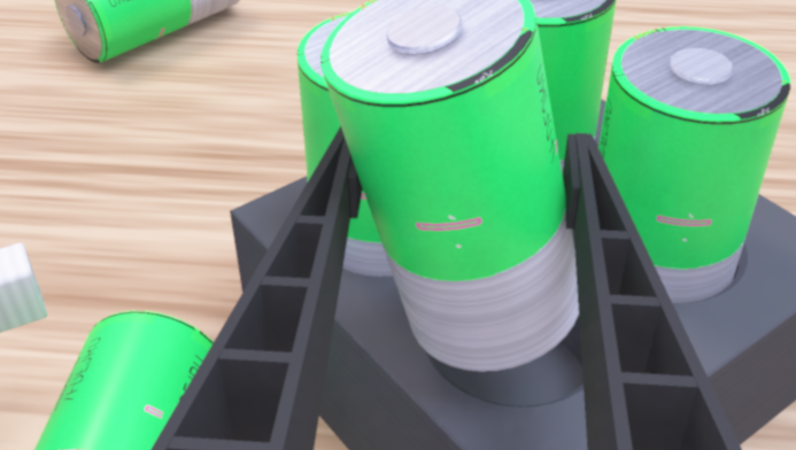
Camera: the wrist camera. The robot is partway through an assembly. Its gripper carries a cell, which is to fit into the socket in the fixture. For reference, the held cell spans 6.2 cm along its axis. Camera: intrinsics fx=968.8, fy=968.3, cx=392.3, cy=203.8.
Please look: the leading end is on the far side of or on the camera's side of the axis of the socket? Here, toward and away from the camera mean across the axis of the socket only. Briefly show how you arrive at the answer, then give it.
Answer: Leading end at x=494, y=302, socket at x=514, y=332
Gap along the axis ≈ 11.1 mm
Pushed straight in, it lands at x=490, y=341
Its miss has a component of 11.5 px towards the camera
Scale that way ≈ 3.75 px/mm
Offset = 11.5 / 3.75 = 3.1 mm
=> camera's side

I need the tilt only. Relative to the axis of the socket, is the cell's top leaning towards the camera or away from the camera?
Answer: towards

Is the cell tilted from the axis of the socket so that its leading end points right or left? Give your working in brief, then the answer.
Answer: Leading end at x=494, y=302
50 mm back along its center line: x=440, y=92
If it were straight, that would be at x=512, y=80
The difference has a component of 70.6 px left
At about 6.38 px/mm, that's 70.6 / 6.38 = 11.1 mm
Its top leans asin(11.1 / 50) = 13° that way, so its leading end points right
=> right
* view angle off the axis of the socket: 43 degrees
